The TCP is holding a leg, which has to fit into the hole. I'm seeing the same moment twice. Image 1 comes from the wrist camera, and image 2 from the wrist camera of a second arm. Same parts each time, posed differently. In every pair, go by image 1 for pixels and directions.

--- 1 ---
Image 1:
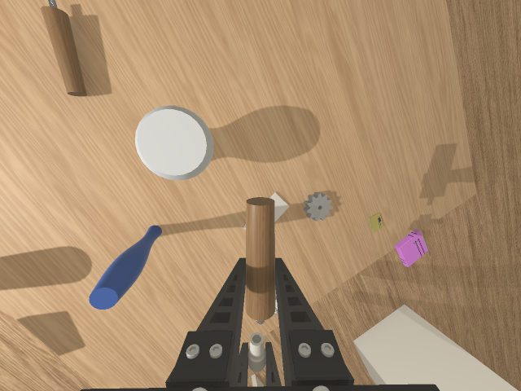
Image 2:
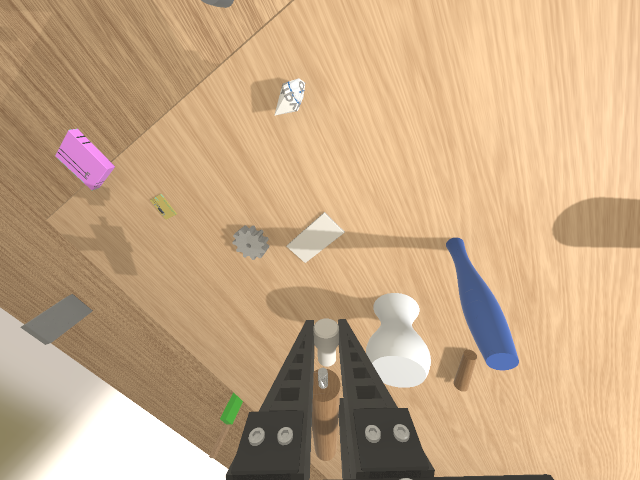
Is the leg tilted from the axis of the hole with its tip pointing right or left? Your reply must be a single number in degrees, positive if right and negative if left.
0.0
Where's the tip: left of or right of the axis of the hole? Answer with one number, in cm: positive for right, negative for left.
0.27
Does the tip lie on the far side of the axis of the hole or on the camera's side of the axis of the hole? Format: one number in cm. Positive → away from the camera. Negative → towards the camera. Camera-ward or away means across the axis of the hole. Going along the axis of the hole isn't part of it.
0.17
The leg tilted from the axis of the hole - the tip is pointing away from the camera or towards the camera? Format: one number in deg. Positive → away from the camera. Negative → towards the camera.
0.0
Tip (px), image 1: [260, 321]

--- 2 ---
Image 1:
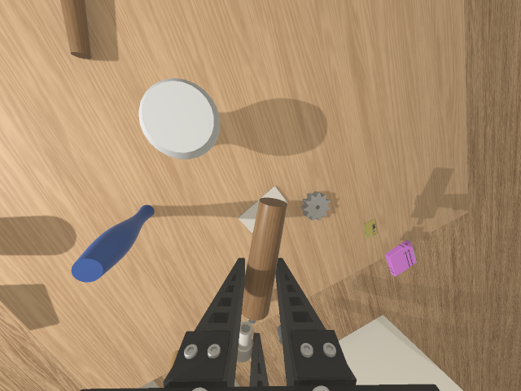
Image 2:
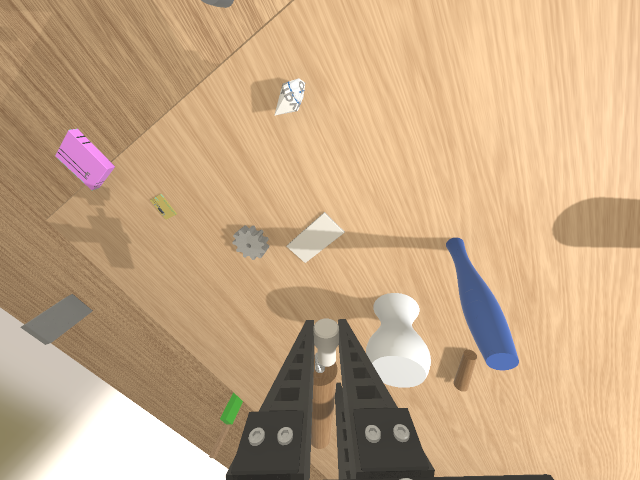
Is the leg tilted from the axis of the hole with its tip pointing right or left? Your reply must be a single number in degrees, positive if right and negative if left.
-1.8
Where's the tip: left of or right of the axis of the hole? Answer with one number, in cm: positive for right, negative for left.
0.37
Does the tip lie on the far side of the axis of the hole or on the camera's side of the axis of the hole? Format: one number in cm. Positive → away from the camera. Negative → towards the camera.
0.42
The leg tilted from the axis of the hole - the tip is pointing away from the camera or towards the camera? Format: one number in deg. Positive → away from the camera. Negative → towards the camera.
-0.4
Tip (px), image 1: [252, 320]

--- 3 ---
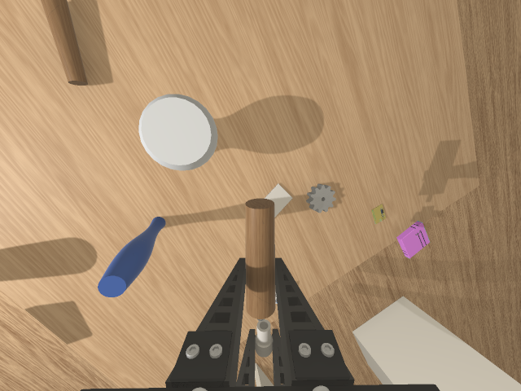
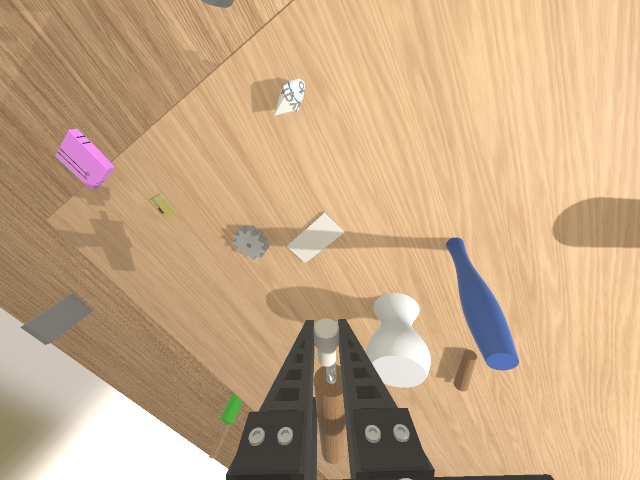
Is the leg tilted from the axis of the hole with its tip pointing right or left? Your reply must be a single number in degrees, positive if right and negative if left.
0.2
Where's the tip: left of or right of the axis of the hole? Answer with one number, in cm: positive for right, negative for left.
-0.23
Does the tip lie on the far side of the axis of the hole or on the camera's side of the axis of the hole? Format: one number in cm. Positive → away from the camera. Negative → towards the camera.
0.02
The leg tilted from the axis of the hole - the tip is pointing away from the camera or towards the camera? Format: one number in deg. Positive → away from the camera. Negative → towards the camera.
2.1
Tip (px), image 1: [260, 317]

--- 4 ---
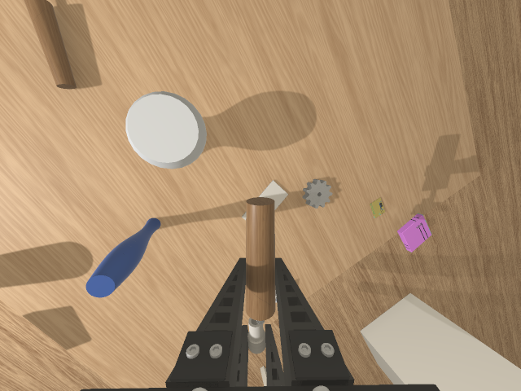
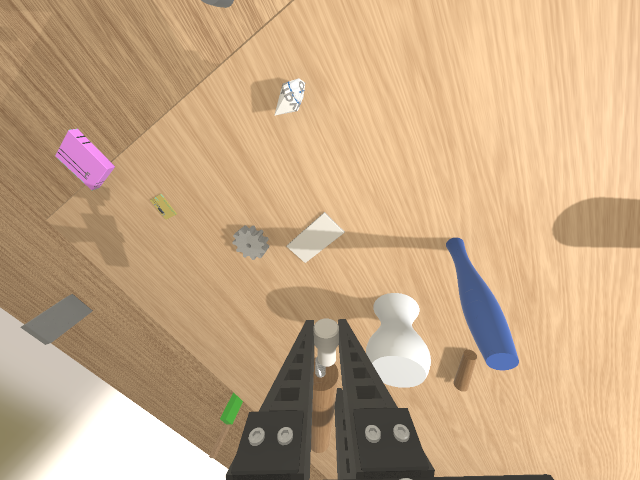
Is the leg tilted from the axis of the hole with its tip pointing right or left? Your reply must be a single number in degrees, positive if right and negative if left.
-2.6
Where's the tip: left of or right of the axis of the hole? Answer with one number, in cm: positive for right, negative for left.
0.34
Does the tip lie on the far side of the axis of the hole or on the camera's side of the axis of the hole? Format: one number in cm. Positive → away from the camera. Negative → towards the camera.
-0.09
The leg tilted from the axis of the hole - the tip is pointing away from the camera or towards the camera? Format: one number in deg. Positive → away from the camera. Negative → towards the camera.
-0.9
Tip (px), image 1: [260, 321]

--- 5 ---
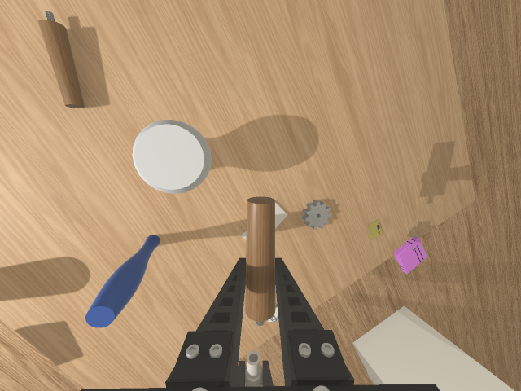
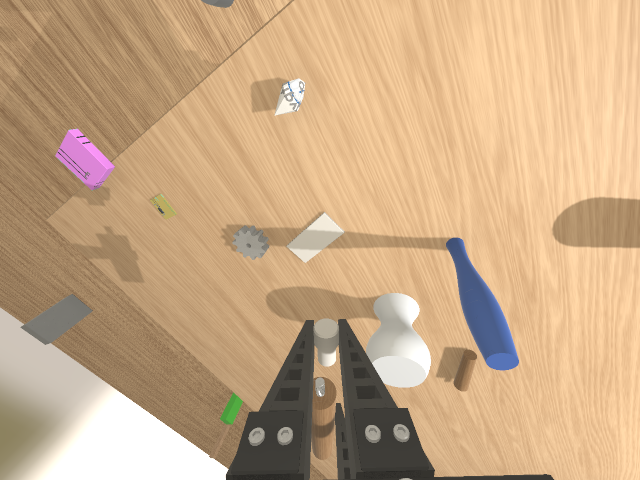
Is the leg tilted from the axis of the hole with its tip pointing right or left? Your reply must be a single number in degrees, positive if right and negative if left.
-0.5
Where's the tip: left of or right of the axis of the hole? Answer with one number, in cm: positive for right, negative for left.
0.49
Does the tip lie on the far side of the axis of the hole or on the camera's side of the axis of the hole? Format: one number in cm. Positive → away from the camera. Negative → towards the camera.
0.42
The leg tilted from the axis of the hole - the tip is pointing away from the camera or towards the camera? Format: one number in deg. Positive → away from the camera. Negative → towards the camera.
-2.1
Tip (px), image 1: [260, 322]

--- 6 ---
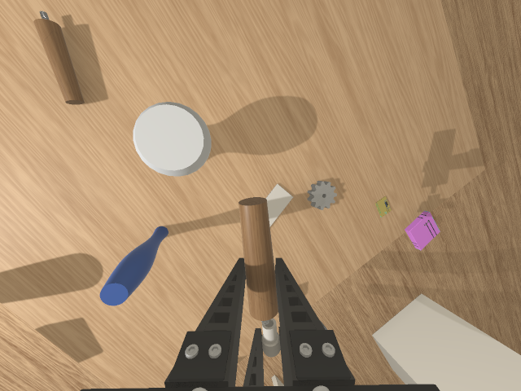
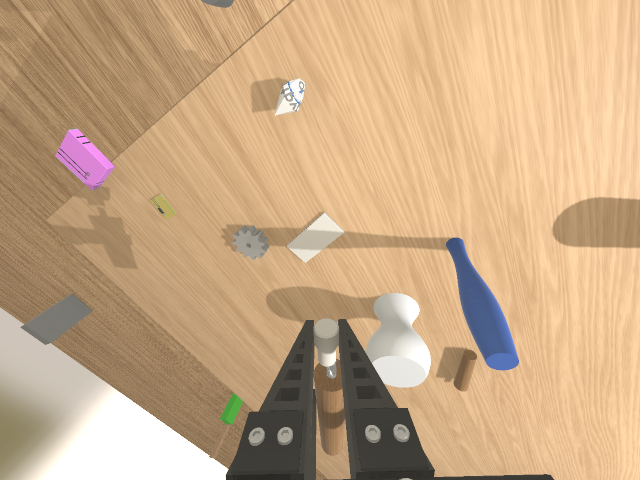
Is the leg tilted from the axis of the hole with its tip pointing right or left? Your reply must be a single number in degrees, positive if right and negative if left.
0.0
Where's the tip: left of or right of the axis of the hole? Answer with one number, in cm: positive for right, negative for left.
-0.24
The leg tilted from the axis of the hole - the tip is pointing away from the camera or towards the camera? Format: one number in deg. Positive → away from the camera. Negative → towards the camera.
0.0
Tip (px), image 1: [265, 321]
